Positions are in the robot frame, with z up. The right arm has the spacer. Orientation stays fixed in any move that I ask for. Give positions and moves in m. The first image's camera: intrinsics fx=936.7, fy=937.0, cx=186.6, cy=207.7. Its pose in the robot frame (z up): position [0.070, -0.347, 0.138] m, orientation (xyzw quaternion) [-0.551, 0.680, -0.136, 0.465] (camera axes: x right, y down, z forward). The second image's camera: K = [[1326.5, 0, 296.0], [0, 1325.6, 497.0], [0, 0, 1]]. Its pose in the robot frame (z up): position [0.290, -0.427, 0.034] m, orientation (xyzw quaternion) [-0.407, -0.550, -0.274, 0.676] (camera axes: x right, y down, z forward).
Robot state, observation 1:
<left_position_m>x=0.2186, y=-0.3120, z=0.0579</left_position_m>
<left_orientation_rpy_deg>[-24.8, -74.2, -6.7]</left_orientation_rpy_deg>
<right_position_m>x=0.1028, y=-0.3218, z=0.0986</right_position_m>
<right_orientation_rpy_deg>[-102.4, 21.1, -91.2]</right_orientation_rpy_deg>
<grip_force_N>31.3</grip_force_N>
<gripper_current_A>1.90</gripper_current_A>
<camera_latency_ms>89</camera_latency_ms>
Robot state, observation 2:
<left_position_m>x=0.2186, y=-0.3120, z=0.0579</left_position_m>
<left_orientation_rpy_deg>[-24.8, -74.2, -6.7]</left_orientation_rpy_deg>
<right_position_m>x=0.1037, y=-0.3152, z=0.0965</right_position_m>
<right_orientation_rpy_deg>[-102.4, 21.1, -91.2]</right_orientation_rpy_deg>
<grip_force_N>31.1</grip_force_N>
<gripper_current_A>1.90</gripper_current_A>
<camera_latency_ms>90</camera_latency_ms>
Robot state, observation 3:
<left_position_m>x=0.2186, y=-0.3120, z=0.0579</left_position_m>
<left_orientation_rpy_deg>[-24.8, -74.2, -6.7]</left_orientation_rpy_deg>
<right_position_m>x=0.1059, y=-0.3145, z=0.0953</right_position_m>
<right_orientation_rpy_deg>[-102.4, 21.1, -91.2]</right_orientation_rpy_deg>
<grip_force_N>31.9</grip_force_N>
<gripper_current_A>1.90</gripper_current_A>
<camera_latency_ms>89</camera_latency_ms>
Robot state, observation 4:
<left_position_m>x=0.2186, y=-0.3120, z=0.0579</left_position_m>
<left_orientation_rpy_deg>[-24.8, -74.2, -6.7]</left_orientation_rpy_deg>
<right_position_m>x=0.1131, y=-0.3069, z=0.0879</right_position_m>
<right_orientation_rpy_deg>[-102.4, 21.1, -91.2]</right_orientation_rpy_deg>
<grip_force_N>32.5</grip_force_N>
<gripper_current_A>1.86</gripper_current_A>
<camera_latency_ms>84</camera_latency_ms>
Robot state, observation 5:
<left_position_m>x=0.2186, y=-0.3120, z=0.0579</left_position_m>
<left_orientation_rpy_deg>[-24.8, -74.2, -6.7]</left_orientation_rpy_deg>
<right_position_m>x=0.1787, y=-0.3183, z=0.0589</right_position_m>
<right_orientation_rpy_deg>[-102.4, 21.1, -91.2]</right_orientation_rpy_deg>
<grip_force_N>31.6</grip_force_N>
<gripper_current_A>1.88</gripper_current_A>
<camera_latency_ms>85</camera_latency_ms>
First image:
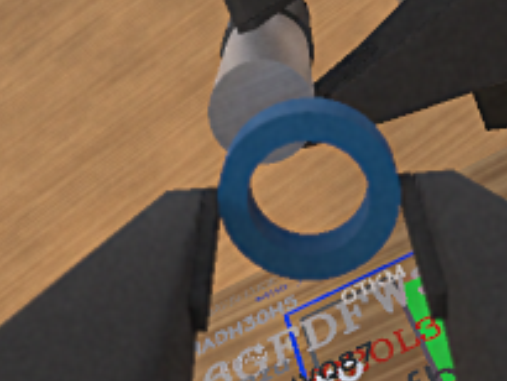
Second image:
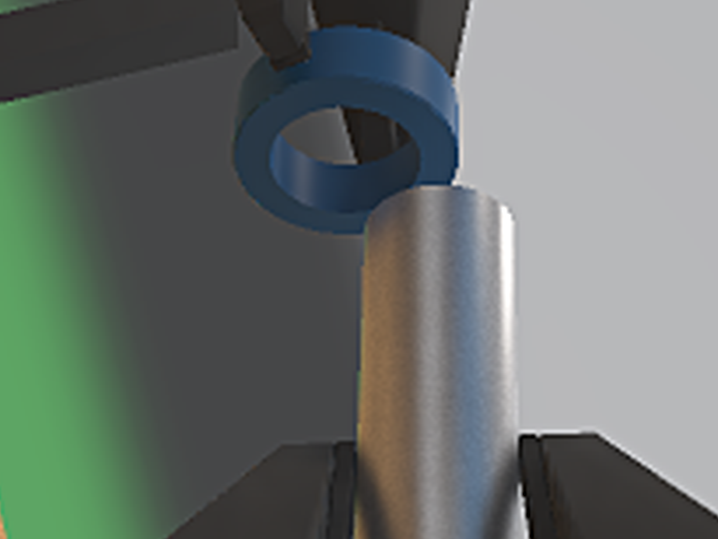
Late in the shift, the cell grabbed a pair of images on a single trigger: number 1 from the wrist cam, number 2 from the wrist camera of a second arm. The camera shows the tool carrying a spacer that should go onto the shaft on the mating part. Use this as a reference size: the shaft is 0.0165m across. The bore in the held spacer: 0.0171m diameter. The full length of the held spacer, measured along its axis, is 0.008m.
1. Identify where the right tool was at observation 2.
x=0.1037, y=-0.3152, z=0.0965
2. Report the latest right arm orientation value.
[-102.4, 21.1, -91.2]
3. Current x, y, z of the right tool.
x=0.1787, y=-0.3183, z=0.0589
